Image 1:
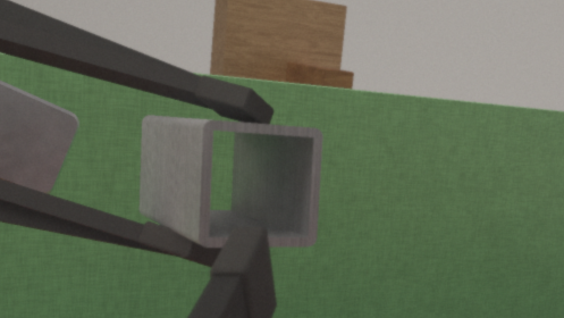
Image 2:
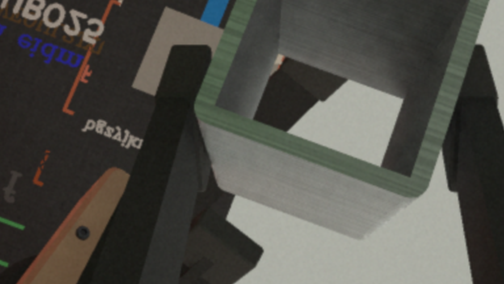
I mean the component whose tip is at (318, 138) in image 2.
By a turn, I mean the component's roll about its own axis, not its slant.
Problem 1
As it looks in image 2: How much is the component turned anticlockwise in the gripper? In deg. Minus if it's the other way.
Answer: -20
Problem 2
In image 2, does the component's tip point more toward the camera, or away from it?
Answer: Away
